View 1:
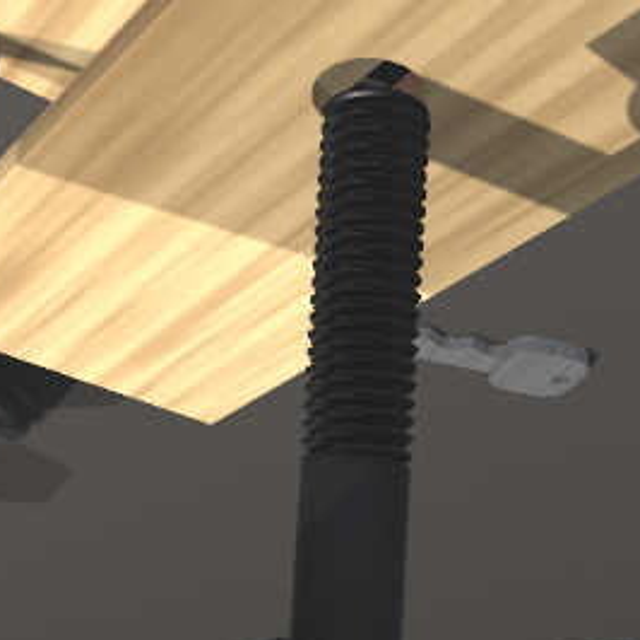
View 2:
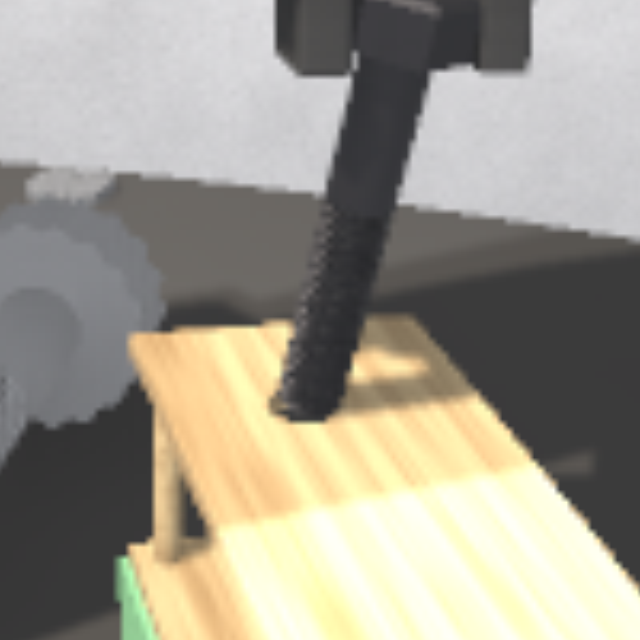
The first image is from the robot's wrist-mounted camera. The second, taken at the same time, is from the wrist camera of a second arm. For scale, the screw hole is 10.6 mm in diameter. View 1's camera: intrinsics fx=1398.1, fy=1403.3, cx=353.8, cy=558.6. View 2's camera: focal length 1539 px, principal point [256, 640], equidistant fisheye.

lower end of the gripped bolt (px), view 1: [376, 110]
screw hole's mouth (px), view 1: [369, 97]
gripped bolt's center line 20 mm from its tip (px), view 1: [364, 324]
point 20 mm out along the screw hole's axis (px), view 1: [361, 292]
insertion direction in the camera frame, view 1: [0.04, -0.94, 0.33]
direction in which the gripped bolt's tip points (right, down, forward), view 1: [0.06, -0.99, 0.14]
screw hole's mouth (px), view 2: [303, 406]
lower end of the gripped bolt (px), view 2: [309, 399]
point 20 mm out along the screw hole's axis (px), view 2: [311, 278]
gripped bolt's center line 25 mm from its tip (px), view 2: [347, 250]
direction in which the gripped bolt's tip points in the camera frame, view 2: [-0.19, 0.71, 0.67]
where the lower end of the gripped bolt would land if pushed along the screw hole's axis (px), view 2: [308, 405]
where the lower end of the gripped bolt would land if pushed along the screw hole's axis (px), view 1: [377, 101]
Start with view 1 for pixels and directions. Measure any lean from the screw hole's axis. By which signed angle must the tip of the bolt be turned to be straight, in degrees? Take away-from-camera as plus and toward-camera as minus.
+11°
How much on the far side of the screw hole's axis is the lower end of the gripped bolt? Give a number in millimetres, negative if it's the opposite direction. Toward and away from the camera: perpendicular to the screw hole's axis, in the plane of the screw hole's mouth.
0.5
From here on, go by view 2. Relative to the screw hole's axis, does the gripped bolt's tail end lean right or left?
right
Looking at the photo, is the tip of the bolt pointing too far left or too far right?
It's pointing too far left.
